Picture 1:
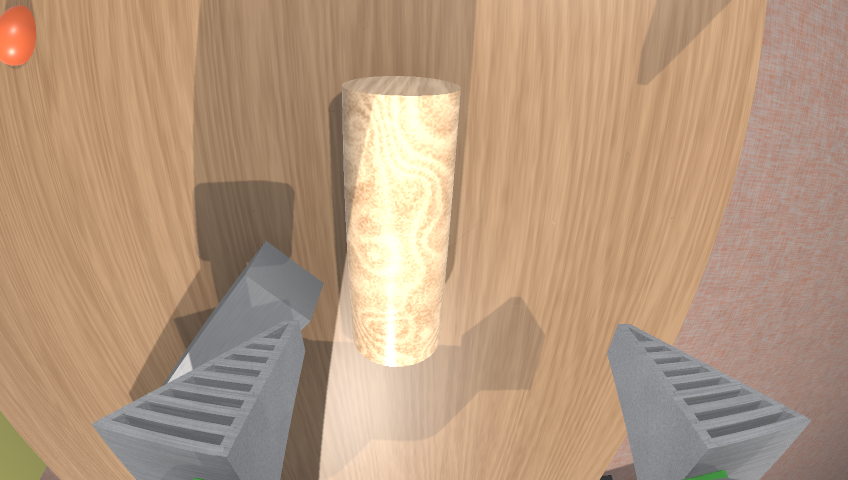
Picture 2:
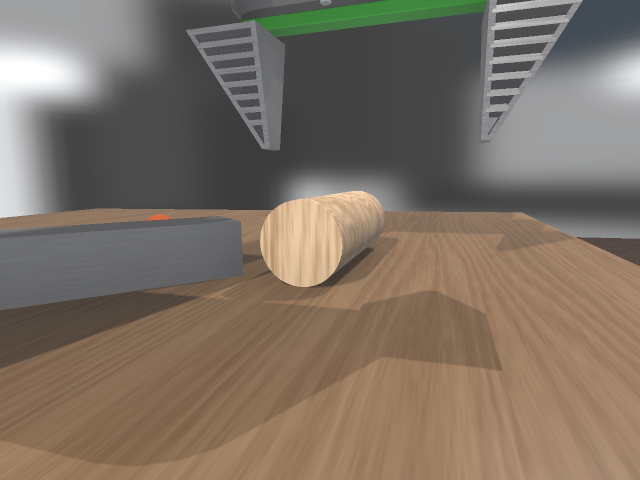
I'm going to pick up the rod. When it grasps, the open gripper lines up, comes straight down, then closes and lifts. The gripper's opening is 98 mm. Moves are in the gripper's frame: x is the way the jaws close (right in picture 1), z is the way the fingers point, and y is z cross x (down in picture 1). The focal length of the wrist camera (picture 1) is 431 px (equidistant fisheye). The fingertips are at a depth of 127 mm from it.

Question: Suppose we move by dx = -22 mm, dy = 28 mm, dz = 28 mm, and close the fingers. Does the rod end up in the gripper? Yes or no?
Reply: No

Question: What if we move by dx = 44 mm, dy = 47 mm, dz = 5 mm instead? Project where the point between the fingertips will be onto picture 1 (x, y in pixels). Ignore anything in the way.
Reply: (561, 417)

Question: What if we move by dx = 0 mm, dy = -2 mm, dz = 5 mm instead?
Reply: (461, 325)
